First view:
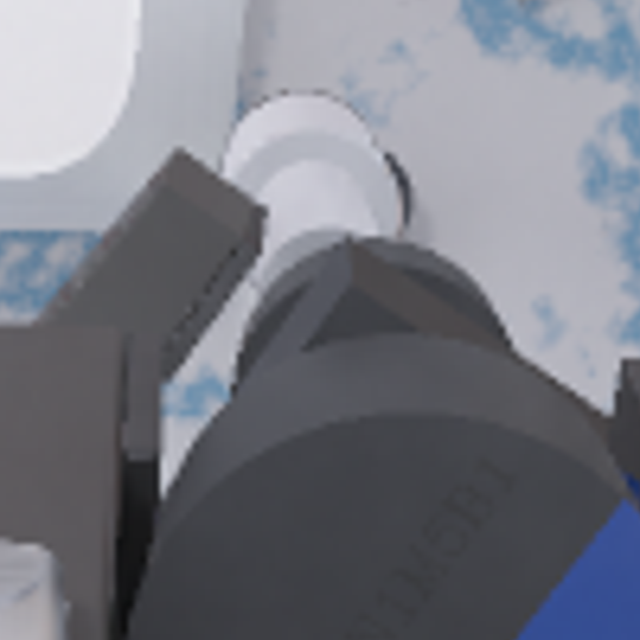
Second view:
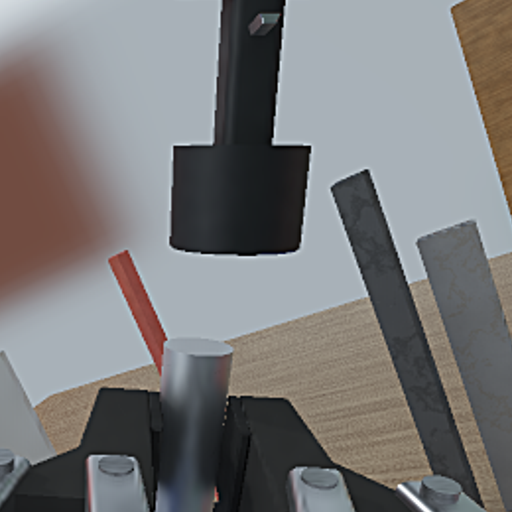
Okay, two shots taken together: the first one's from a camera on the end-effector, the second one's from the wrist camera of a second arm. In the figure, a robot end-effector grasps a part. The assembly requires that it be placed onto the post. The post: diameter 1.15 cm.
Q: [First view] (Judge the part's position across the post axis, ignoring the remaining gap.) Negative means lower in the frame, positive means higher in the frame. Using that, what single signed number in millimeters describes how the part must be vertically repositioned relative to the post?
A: +3 mm

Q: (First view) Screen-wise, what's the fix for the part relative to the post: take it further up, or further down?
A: Take it further up on the screen.

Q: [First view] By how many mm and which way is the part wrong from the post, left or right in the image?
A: 3 mm right

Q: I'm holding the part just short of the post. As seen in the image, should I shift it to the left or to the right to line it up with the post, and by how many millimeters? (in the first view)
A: To the left, 3 mm

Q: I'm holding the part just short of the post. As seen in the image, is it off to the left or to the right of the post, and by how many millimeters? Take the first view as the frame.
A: To the right, 3 mm

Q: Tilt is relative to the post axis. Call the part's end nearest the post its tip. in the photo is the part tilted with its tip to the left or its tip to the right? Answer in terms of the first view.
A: right

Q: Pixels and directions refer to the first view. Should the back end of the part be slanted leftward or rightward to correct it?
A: It should be slanted rightward.

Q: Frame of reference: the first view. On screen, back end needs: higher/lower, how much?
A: Lower, 2°
